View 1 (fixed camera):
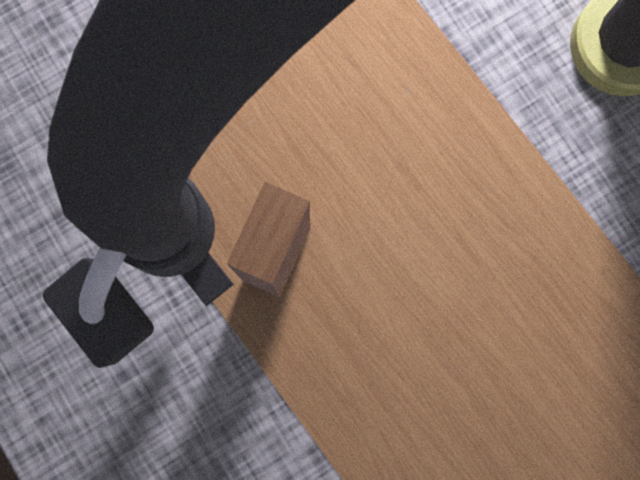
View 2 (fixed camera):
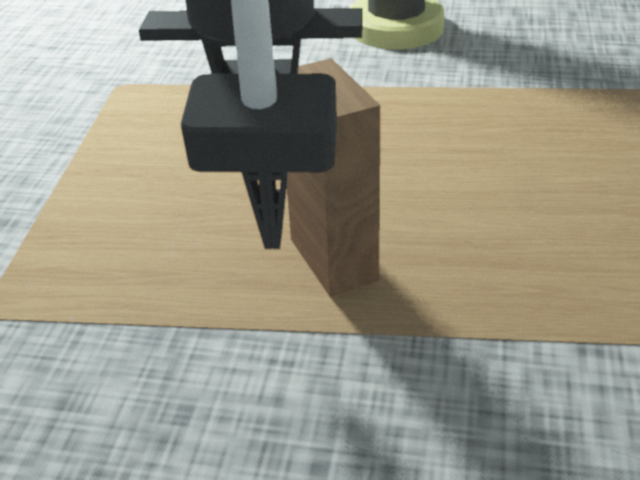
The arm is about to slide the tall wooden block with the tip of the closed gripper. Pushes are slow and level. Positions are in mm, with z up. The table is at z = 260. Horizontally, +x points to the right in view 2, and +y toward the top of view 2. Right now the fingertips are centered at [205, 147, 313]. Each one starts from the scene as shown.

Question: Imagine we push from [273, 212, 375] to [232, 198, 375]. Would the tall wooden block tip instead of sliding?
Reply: Yes.

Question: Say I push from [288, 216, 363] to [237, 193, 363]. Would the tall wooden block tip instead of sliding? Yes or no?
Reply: Yes

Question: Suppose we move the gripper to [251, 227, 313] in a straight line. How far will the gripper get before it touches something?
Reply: About 19 mm

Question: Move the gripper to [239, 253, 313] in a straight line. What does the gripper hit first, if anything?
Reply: The tall wooden block
